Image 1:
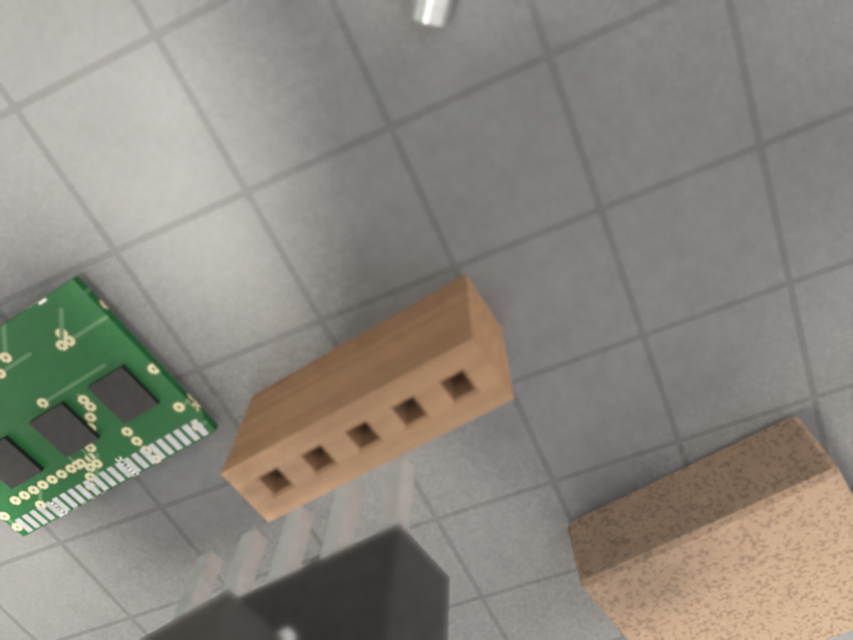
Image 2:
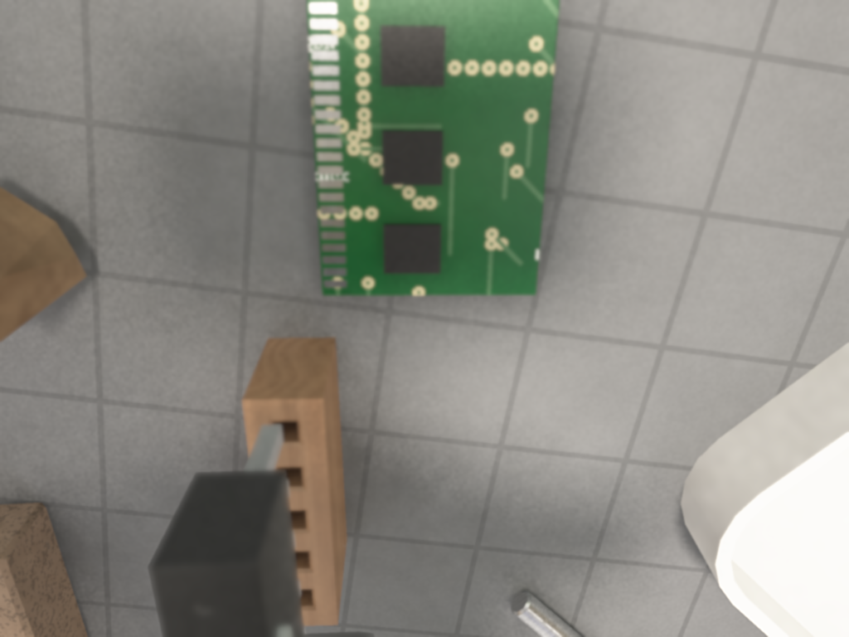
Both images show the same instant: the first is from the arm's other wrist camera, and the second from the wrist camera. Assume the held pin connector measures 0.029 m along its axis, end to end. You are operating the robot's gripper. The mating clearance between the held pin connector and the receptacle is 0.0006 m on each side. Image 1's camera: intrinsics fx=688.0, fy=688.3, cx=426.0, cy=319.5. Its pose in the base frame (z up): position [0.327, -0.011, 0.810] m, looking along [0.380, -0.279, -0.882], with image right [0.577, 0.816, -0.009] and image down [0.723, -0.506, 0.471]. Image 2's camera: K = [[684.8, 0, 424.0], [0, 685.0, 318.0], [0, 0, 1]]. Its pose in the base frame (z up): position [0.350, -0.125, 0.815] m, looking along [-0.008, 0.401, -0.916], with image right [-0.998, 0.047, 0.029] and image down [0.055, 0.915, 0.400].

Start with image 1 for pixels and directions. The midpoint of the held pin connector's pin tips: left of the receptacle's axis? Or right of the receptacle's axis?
Left

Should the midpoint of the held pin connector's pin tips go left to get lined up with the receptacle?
No

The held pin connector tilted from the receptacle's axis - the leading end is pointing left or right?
Right

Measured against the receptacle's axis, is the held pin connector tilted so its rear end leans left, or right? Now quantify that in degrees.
Left, 2°

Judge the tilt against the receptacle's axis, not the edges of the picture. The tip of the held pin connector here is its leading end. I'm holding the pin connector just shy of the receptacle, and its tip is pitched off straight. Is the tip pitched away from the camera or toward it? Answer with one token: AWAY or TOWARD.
TOWARD

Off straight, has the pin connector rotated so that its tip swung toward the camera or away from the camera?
Toward the camera

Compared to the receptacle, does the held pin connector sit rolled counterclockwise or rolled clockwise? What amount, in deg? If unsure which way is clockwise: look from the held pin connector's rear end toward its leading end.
Counterclockwise, 2°

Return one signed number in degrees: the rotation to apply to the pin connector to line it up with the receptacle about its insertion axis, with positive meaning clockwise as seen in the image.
2

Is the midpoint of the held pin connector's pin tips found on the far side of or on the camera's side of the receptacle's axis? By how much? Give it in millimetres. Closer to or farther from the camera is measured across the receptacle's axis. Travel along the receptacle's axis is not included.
Far side, 4.4 mm

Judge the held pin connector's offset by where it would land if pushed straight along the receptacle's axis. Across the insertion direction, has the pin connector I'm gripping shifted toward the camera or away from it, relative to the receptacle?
It has shifted away from the camera.
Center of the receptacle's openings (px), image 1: [362, 437]
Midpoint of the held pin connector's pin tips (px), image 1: [300, 514]
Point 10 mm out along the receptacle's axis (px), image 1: [355, 485]
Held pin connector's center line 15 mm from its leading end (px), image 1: [272, 615]
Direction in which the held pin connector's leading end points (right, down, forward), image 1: [0.05, -0.50, 0.87]
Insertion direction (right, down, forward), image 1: [0.01, -0.47, 0.88]
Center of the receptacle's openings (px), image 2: [293, 521]
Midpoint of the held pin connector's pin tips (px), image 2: [285, 538]
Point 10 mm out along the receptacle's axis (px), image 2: [283, 569]
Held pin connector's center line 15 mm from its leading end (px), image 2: [263, 625]
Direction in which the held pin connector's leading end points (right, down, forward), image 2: [-0.03, -0.35, 0.94]
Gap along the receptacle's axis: 12.3 mm
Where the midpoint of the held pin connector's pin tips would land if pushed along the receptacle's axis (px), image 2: [298, 481]
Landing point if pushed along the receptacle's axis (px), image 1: [315, 453]

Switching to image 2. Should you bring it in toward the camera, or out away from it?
Out away from it

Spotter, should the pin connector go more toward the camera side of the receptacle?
No

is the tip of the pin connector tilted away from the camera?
yes

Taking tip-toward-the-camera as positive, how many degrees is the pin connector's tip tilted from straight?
-3 degrees
